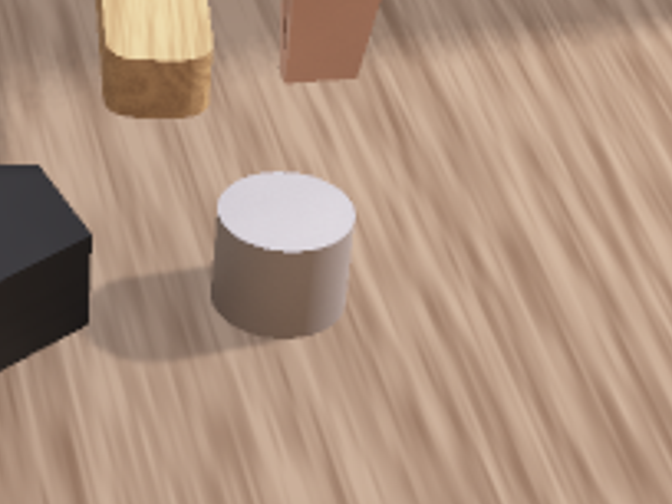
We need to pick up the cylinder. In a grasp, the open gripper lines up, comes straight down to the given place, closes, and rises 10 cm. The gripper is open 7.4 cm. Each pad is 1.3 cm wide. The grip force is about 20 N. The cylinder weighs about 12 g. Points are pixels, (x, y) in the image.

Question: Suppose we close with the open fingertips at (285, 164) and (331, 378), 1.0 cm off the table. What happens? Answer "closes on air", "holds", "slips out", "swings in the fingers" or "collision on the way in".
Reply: holds
